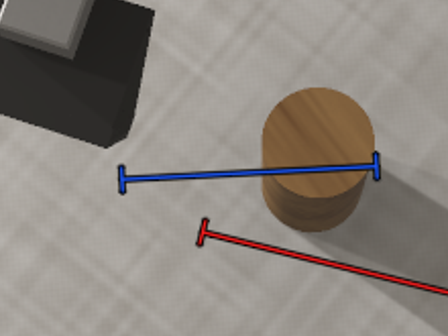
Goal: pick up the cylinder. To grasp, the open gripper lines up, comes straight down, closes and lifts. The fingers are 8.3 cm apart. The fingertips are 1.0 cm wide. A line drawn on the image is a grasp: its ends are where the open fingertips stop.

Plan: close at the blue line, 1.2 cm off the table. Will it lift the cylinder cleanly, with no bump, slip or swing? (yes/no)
yes
